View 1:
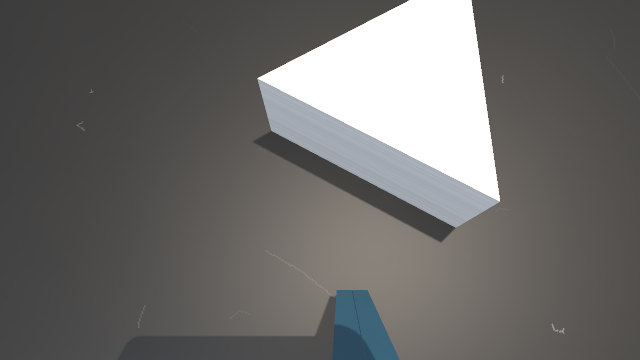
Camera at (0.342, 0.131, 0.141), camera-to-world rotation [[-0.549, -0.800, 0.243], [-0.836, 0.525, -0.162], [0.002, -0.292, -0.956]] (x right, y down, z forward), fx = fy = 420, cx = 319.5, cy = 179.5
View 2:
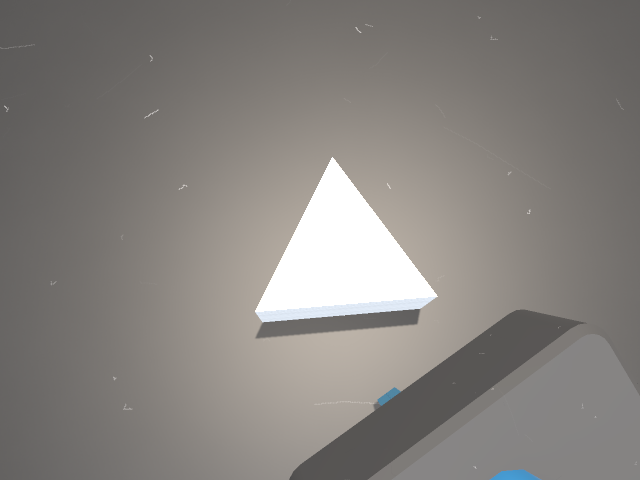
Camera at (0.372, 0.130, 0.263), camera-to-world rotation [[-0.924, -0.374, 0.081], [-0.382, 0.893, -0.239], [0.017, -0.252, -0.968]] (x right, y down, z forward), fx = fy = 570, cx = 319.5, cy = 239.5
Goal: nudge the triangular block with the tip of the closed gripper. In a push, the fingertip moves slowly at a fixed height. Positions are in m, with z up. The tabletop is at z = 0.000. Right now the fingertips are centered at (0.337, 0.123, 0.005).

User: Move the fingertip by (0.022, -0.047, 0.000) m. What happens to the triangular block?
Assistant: It slides, and turns counterclockwise by about 20° (seen from above).
